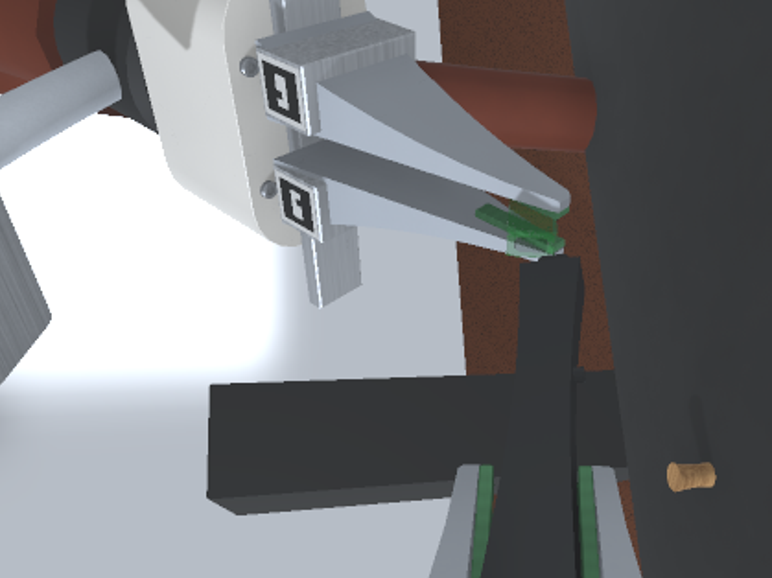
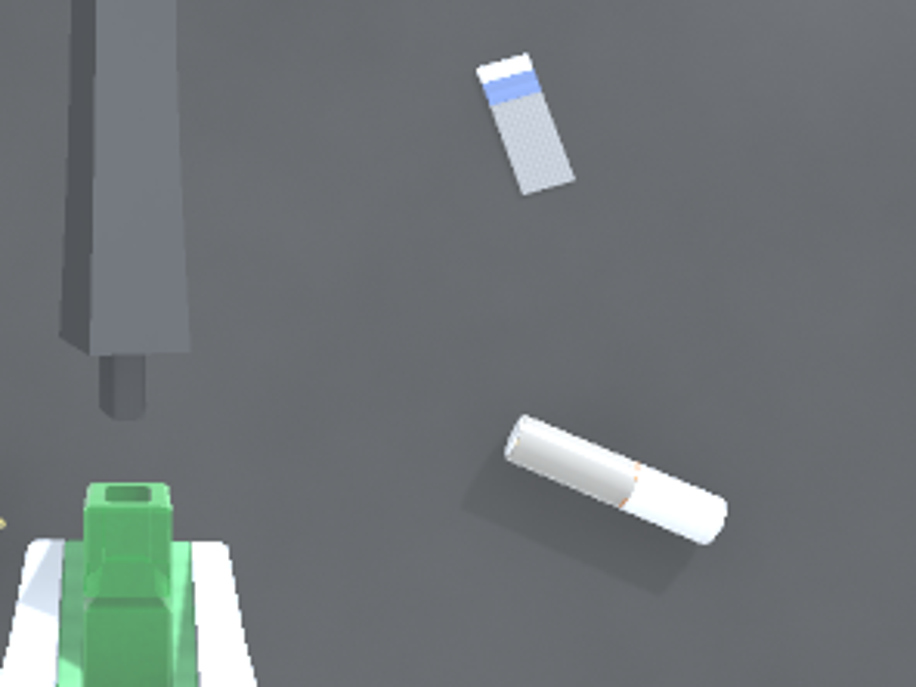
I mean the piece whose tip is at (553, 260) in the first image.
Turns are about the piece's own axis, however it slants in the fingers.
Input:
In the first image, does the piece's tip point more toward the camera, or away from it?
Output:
away

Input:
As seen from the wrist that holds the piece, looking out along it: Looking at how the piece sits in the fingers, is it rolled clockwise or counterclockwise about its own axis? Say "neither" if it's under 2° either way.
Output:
counterclockwise

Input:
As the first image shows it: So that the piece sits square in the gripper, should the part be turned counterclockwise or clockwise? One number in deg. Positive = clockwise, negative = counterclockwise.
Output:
10

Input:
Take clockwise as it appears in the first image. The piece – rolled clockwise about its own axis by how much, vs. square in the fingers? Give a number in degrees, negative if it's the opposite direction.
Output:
-10
